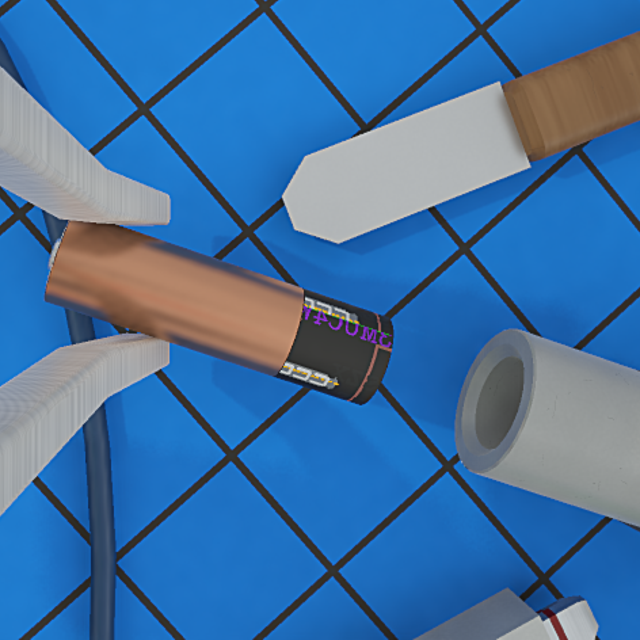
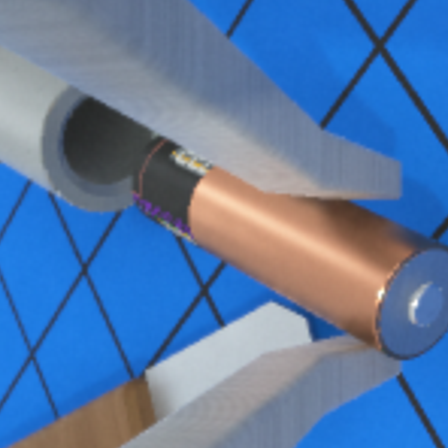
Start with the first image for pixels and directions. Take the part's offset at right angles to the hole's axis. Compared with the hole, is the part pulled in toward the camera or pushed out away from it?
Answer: Pulled in

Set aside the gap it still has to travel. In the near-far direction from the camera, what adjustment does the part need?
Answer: Move it farther from the camera.

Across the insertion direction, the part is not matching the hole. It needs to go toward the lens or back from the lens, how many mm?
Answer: Back from the lens, 2.8 mm.
